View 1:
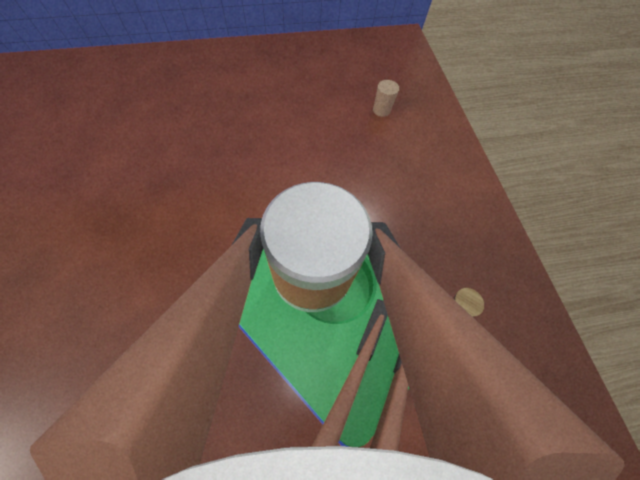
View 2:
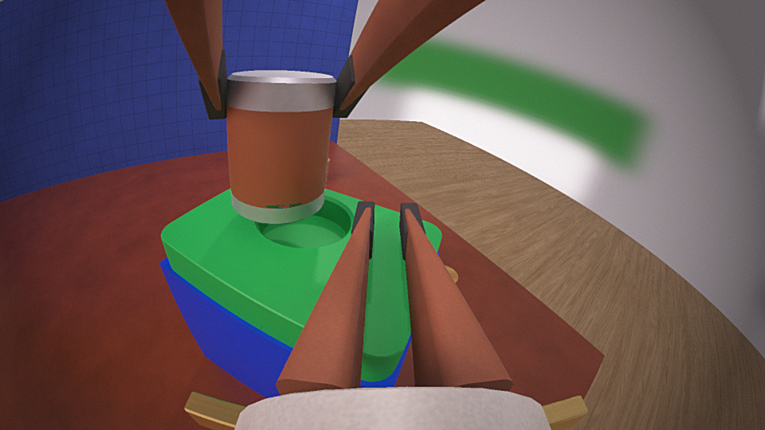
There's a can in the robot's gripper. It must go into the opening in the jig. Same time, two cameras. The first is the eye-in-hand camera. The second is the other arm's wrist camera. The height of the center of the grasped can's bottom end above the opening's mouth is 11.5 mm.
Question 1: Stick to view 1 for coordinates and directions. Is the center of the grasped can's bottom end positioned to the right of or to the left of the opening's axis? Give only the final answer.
left

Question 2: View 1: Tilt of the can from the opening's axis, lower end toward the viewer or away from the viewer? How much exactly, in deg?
0°
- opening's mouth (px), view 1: (334, 280)
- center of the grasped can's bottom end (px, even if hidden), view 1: (312, 273)
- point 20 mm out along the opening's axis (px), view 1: (337, 271)
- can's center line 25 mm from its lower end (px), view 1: (313, 260)
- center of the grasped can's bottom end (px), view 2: (278, 200)
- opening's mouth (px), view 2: (304, 216)
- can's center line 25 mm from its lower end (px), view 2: (278, 158)
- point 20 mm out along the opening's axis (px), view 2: (305, 185)
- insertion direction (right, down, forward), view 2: [-0.17, 0.84, 0.51]
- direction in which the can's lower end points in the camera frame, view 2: [-0.17, 0.84, 0.51]
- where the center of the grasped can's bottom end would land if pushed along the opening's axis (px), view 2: (278, 217)
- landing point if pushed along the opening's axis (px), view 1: (311, 278)

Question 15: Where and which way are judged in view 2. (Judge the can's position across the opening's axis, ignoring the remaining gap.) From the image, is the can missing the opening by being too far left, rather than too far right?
Yes

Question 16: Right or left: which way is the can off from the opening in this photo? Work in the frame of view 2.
It's off to the left.

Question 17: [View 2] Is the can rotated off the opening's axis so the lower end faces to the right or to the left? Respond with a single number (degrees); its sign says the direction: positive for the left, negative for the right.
0
